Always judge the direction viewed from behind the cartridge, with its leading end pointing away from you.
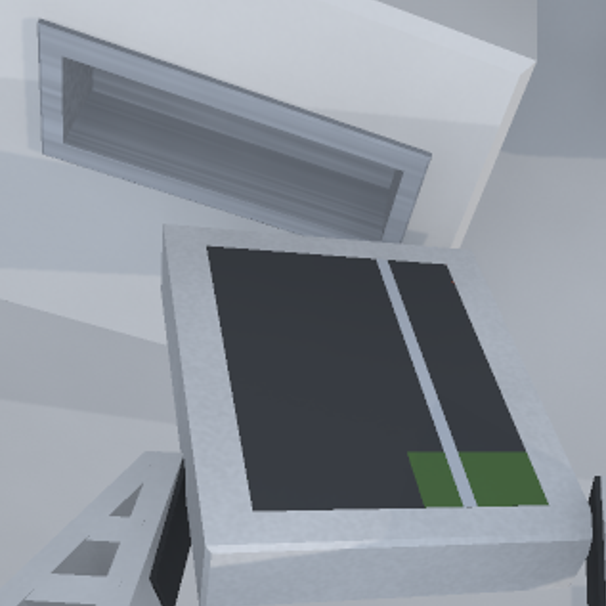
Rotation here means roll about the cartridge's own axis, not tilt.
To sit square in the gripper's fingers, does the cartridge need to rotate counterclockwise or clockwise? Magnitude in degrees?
Counterclockwise, 14°
